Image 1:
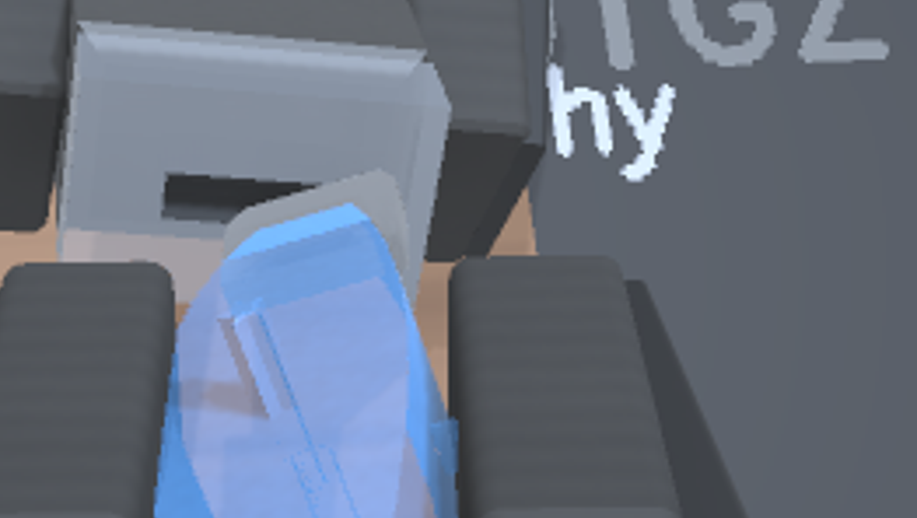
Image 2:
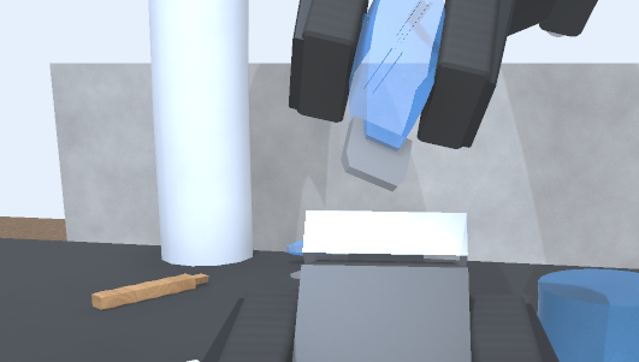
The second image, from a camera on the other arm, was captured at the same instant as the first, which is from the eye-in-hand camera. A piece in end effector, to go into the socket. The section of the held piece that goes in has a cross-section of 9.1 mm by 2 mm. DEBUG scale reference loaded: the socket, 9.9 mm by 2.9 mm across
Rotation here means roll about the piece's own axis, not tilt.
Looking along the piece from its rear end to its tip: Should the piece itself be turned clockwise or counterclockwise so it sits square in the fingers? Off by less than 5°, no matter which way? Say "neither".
Clockwise
